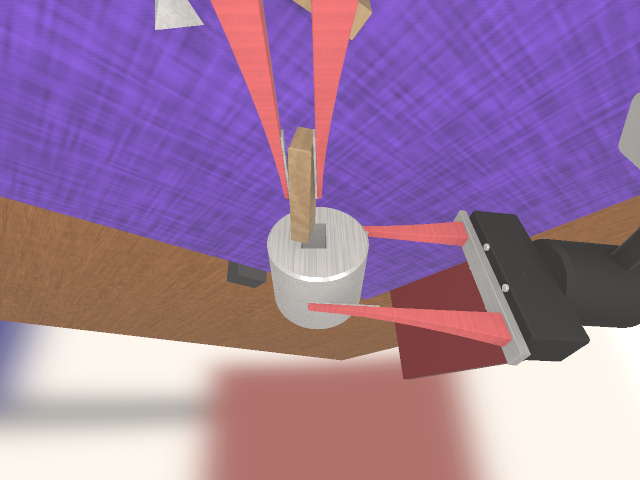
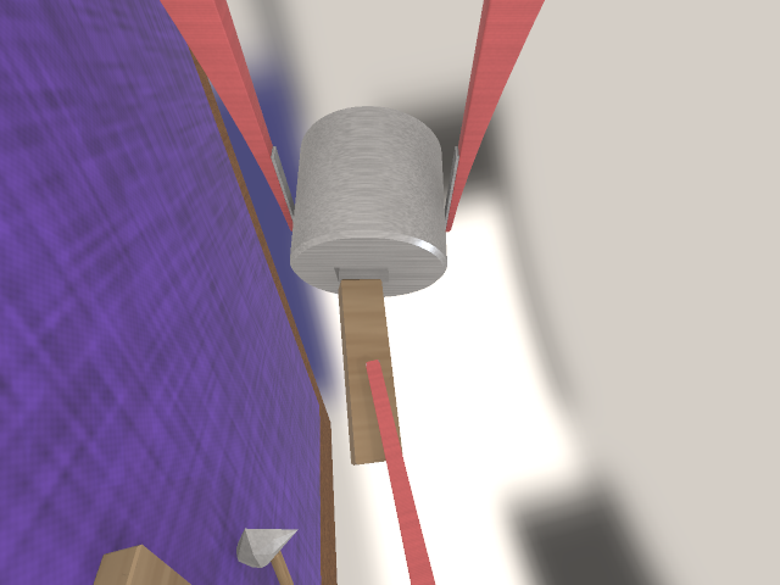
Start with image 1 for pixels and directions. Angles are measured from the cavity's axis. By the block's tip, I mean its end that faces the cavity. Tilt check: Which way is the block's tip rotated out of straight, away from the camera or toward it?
The tip is rotated 7° away from the camera.
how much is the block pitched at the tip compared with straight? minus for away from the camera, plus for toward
-7°
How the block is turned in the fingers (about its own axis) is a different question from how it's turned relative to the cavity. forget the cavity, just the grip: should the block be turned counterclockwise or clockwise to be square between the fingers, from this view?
counterclockwise
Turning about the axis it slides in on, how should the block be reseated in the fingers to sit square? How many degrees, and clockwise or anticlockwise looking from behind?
13 degrees anticlockwise
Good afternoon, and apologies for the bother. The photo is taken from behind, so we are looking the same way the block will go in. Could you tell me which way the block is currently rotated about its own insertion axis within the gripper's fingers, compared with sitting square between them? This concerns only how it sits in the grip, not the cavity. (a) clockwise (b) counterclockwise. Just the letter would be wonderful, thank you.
a
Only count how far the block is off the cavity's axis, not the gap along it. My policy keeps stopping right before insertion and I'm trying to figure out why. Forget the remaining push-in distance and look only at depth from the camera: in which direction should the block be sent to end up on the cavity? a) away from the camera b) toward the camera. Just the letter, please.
b
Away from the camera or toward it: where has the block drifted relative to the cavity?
Away from it
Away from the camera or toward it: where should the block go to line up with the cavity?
Toward it
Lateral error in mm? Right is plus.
-6.3 mm
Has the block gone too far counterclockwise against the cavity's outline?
No
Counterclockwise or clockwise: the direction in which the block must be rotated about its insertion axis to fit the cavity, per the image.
counterclockwise
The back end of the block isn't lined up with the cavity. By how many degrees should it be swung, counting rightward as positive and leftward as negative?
-2°
